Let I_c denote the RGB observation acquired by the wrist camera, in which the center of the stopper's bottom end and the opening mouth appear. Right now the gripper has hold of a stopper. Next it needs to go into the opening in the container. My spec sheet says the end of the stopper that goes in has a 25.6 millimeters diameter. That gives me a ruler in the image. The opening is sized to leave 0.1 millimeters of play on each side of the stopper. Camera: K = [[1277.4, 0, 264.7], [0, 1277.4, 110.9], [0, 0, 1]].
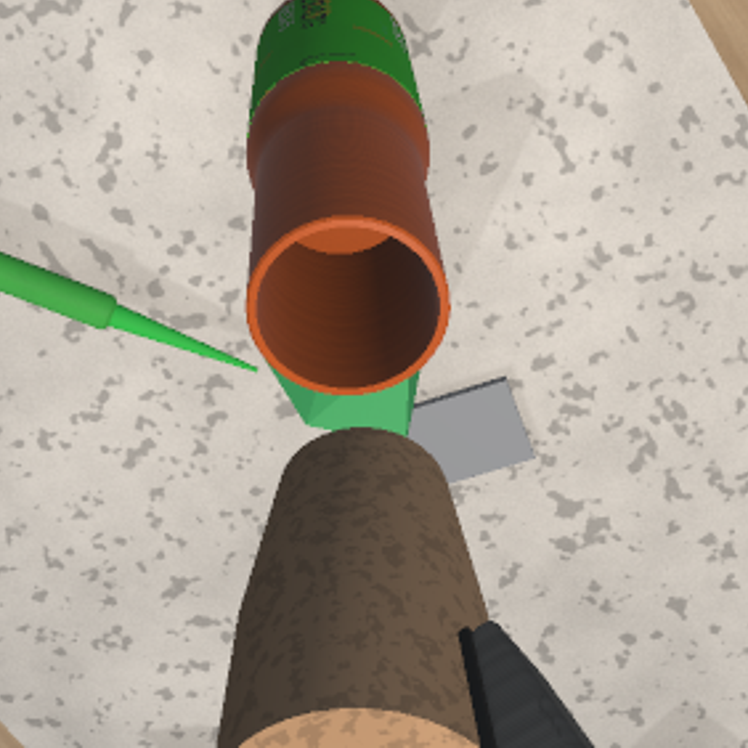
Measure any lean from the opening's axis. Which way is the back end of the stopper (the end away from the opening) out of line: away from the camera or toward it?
Away from the camera
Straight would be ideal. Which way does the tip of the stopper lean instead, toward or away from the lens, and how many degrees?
Toward the lens, 2°
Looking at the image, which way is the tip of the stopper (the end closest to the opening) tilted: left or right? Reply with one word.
right
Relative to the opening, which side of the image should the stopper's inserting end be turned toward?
Left
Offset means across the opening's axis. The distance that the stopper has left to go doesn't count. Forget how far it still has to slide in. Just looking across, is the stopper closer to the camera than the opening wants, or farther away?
farther away
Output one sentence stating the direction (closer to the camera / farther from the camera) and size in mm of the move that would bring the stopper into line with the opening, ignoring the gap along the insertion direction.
Move it 4.6 mm closer to the camera.
